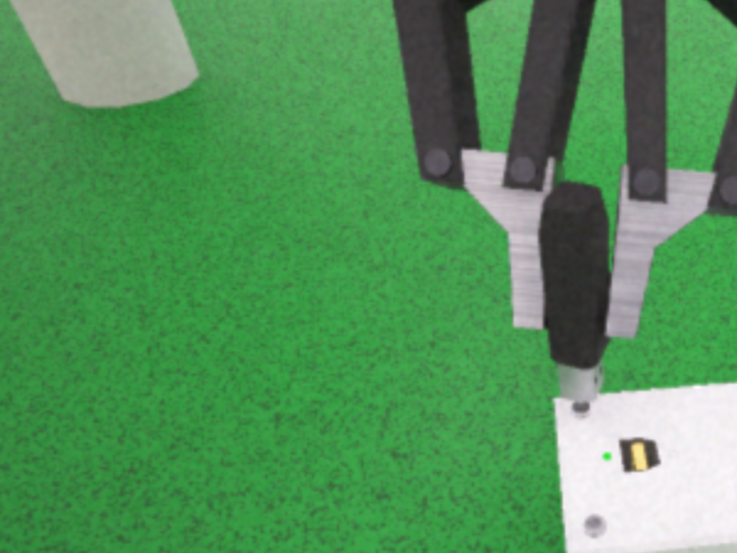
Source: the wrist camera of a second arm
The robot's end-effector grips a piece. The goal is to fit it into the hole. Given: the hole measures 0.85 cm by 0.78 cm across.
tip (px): x=582, y=389
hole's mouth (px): x=639, y=454
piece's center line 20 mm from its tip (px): x=579, y=319
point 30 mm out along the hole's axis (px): x=647, y=348
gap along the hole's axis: 2.3 mm
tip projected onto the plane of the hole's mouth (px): x=583, y=396
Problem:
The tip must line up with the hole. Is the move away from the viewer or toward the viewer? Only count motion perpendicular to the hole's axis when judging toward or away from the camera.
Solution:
toward
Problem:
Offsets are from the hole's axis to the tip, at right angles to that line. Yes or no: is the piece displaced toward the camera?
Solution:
No
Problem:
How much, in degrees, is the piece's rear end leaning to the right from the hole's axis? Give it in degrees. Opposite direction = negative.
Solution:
-1
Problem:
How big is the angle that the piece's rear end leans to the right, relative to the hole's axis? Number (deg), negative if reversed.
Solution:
-1
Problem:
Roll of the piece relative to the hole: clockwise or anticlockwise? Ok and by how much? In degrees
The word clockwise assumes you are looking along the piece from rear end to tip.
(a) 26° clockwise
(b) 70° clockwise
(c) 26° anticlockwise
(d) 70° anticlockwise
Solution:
a
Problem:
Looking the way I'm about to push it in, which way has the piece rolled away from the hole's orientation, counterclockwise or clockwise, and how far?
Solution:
Clockwise, 26°.
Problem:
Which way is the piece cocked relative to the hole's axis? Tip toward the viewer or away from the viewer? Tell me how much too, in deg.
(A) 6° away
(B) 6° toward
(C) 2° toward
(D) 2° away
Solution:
C
